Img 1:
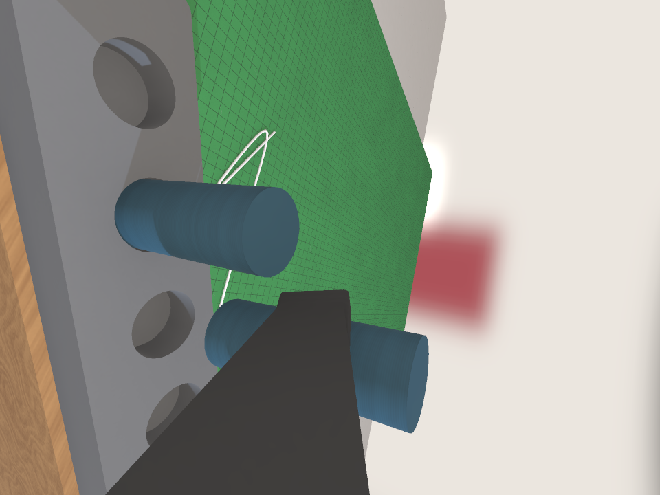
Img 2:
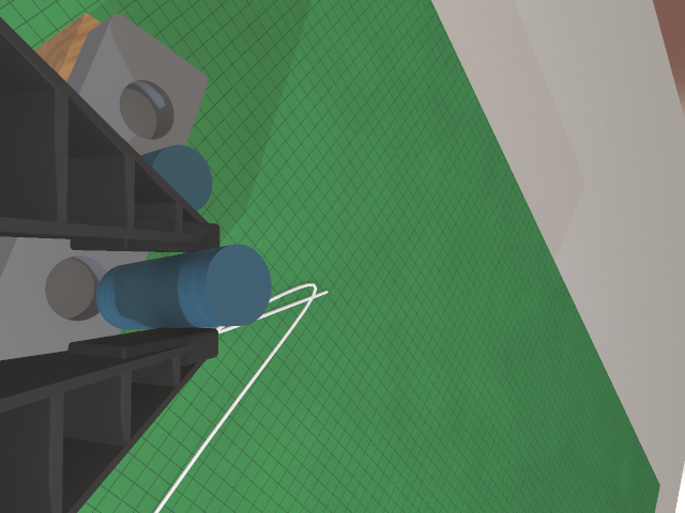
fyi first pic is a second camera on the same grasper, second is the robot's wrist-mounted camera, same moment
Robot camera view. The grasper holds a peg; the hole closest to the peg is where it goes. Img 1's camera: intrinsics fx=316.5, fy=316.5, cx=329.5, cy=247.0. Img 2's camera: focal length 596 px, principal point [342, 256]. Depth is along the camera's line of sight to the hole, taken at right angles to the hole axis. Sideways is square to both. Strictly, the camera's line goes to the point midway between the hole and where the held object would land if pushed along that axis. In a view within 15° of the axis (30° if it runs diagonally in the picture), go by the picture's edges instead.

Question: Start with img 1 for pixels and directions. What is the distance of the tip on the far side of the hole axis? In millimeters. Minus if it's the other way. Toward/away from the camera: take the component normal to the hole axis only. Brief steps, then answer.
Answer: Img 1: tip at [232, 332], hole at [166, 323]
Img 2: tip at [128, 296], hole at [79, 288]
Let g be the gap along the axis, d the offset away from img 1's camera, and s the offset downward in img 1
s ≈ -3.7 mm
In img 1 it looks 15.9 mm out along the axis: 0.65 g + 0.76 d + 0.02 s = 15.9
In img 2 it looks 2.3 mm across the axis (down is positive): 0.86 d + 0.52 s = 2.3
Solving: g = 18.8 mm, d = 4.9 mm
Answer: 4.9
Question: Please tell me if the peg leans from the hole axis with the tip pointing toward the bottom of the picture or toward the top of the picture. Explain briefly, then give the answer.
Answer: Tip at [232, 332]
50 mm back along its center line: [418, 382]
If it were straight, that would be at [417, 397]
The difference has a component of 14.0 px toward the top of the picture
At about 5.36 px/mm, that's 14.0 / 5.36 = 2.6 mm
Its back end leans asin(2.6 / 50) = 3° that way, so its tip points toward the bottom of the picture
Answer: down
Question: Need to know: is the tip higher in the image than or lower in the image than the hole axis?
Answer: higher
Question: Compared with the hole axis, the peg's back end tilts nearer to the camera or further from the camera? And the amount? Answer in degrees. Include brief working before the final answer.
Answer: If it were straight, the peg would be seen about 50° from end-on
It's seen about 48° from end-on
Its back end leans 50 - 48 = 2° nearer to the camera, so its tip points further from the camera
Answer: nearer, 2°
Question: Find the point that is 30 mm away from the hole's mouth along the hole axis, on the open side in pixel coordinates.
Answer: [247, 354]
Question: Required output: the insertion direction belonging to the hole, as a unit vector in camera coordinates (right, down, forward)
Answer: [-0.88, -0.14, 0.45]
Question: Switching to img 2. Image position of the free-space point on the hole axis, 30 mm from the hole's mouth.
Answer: [128, 288]
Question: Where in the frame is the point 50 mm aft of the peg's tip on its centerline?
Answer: [240, 284]
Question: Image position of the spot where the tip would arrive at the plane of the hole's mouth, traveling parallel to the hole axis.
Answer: [98, 296]
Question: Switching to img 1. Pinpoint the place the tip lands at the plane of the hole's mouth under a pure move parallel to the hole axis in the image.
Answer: [185, 316]
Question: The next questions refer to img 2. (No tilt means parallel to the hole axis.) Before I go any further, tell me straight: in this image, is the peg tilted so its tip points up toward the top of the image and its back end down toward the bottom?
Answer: No
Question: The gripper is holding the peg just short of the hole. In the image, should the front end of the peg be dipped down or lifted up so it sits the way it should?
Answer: up
